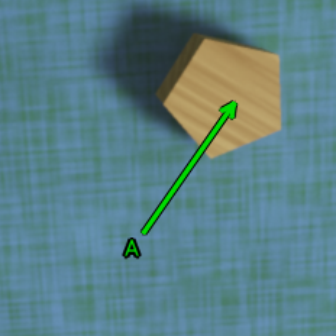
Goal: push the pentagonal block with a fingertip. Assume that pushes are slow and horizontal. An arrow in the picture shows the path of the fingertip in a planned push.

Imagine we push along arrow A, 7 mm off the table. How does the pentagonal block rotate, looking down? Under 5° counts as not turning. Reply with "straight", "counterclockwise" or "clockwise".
counterclockwise
